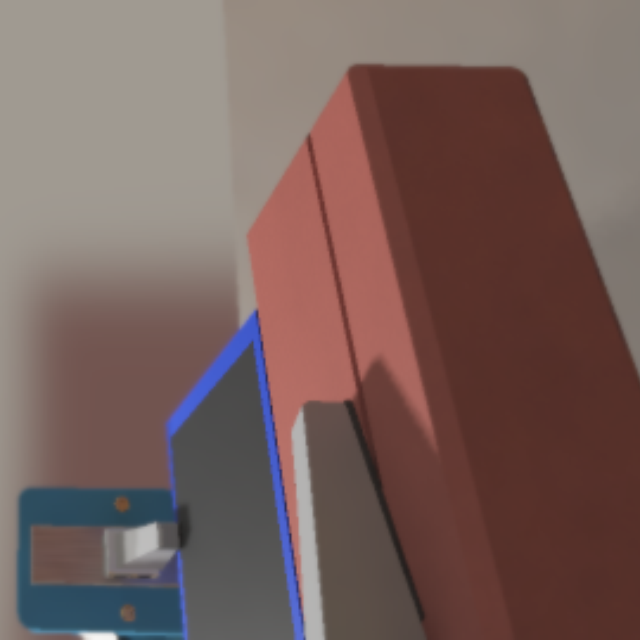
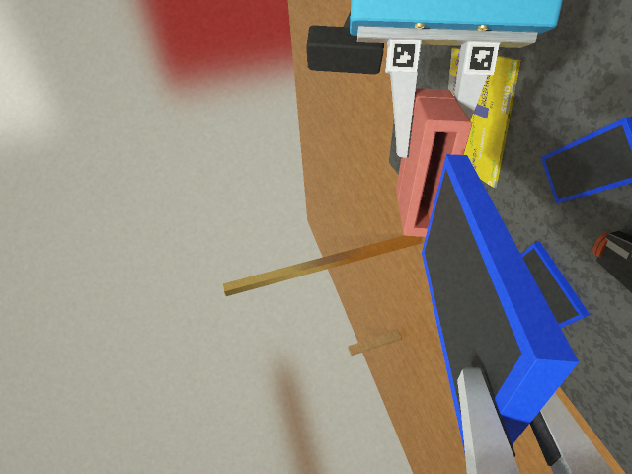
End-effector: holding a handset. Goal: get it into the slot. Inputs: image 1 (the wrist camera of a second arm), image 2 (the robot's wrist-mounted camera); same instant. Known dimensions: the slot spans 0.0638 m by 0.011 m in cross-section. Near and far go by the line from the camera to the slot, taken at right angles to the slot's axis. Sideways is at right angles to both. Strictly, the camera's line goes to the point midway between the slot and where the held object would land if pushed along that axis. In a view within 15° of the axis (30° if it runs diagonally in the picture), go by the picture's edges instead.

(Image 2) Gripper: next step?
It's lined up and straight, so guide it straight in.
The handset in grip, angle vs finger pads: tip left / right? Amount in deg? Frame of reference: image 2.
4 degrees right
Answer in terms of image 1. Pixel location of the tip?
[306, 473]
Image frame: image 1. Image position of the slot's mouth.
[350, 448]
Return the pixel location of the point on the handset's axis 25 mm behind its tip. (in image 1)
[270, 493]
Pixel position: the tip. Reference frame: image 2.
[442, 208]
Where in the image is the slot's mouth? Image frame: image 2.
[434, 185]
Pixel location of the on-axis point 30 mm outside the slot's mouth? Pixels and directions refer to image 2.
[443, 214]
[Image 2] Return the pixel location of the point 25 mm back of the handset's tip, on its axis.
[451, 238]
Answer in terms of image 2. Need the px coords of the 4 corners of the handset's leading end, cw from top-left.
[446, 153], [467, 154], [438, 253], [421, 252]
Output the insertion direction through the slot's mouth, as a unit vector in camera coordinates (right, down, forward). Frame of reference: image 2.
[0.07, -0.62, 0.78]
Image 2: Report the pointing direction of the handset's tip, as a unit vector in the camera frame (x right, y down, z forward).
[0.07, -0.62, 0.78]
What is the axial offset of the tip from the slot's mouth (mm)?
25
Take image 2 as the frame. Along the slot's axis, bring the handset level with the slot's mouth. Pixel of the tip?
[434, 185]
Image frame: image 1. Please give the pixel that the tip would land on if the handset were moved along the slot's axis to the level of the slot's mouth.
[350, 448]
